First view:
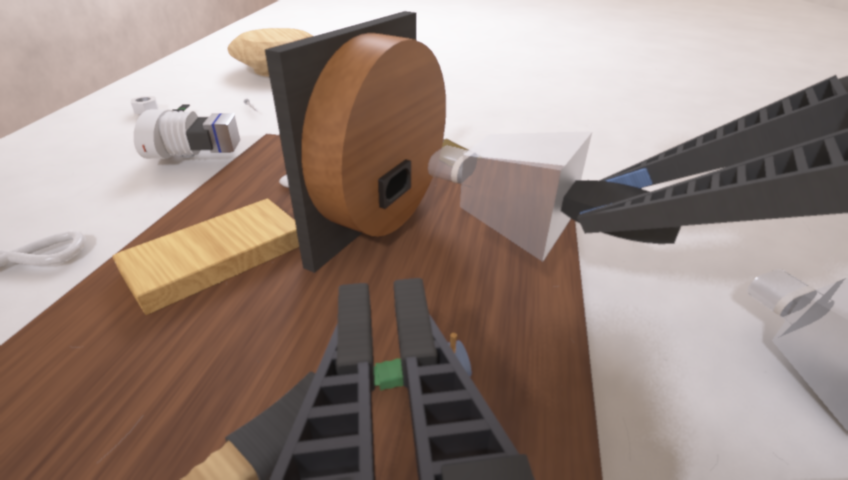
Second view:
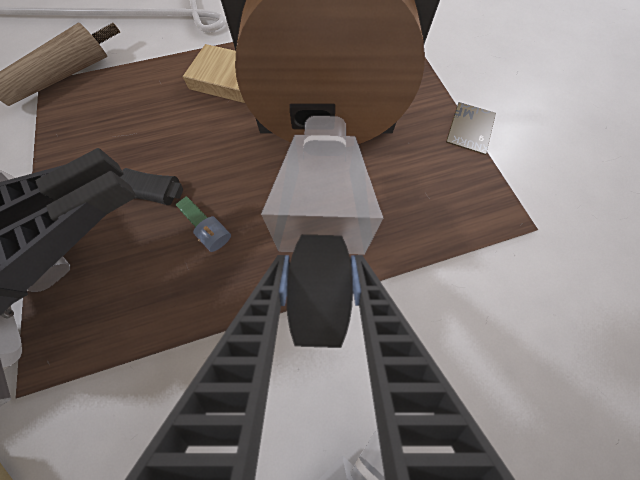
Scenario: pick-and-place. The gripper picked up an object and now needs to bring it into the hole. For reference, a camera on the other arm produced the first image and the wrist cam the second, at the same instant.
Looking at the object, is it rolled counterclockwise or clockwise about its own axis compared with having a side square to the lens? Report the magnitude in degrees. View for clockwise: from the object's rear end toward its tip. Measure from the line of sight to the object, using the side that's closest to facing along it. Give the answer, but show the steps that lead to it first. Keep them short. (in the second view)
Across its tip, its midline runs from (306, 123) to (344, 124)
Square to the camera, that would run from (306, 123) to (344, 124)
So it's rolled about 0°
So: 0°
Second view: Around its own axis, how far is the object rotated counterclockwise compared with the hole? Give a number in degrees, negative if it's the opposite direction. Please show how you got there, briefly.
Across its tip, its midline runs from (306, 123) to (344, 124)
Matched to the hole, that would run from (306, 123) to (344, 124)
So it's rolled about 0°
So: 0
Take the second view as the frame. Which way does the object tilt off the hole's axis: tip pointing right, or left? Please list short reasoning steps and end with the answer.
Tip at (325, 124)
50 mm back along its center line: (322, 210)
If it were straight, that would be at (326, 210)
The difference has a component of 3.8 px left
At about 2.21 px/mm, that's 3.8 / 2.21 = 1.7 mm
Its rear end leans asin(1.7 / 50) = 2° that way, so its tip points right
So: right
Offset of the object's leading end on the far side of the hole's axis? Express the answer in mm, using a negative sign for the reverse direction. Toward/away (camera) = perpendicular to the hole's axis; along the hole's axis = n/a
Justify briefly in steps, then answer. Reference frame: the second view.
The second view: tip at (325, 124), hole at (312, 119)
The first view: tip at (438, 160), hole at (398, 184)
Let g be the gap along the axis, d the offset away from the second view's camera, and s the offset to the right in the second view
s ≈ 7.2 mm
In the second view it looks 2.3 mm out along the axis: 0.71 g + 0.71 d - 0.02 s = 2.3
In the first view it looks -16.8 mm across the axis (down is positive): 0.84 d - 0.54 s = -16.8
Solving: g = 18.8 mm, d = -15.4 mm
So: -15.4
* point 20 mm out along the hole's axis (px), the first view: (432, 194)
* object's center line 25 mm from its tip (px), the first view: (485, 173)
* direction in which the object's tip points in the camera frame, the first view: [-0.85, -0.31, 0.42]
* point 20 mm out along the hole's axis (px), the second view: (312, 146)
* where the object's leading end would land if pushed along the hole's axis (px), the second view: (325, 97)
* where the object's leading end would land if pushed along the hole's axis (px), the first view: (405, 151)
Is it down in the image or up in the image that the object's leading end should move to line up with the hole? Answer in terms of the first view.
down
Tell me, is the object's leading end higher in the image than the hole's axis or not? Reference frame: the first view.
yes
